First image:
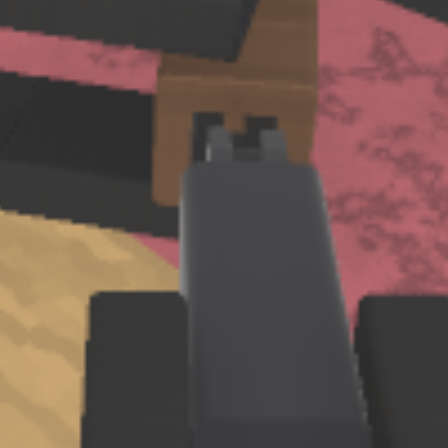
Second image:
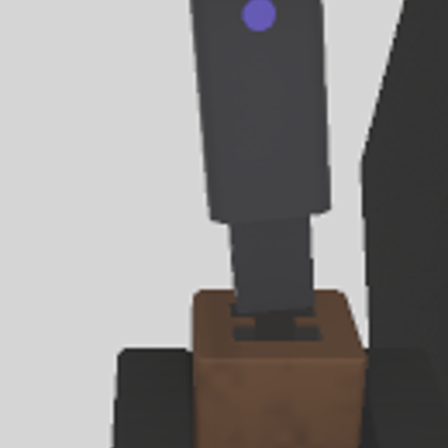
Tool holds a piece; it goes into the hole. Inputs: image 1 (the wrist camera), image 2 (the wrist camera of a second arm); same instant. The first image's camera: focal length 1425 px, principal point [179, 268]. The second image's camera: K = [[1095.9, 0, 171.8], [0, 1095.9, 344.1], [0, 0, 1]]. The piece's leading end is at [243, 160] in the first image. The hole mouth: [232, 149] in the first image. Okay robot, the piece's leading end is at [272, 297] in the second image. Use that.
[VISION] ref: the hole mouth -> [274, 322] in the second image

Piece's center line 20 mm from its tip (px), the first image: [253, 255]
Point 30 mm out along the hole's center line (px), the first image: [219, 316]
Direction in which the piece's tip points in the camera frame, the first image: [-0.02, -0.57, 0.82]
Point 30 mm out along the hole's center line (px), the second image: [287, 63]
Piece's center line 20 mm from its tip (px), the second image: [261, 127]
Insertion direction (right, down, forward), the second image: [0.00, 0.89, 0.45]
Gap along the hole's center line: 2.5 mm
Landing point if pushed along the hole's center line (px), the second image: [271, 316]
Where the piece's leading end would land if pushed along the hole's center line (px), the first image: [244, 148]
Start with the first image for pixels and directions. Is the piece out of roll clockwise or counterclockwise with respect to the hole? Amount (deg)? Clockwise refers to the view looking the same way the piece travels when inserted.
0°
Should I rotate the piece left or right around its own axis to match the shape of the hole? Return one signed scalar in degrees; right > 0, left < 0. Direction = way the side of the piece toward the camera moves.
0
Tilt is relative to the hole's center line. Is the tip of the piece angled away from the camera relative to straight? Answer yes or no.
yes
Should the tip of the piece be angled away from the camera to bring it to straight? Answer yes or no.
no
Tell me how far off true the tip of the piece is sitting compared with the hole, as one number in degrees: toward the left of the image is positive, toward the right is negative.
5°
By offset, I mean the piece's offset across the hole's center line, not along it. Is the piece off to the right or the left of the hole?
It's off to the right.
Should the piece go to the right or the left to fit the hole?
It should go to the left.
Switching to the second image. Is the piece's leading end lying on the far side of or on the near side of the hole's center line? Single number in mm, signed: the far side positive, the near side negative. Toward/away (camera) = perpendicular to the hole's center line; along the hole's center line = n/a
1.4
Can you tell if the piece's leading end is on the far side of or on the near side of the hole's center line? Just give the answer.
Far side
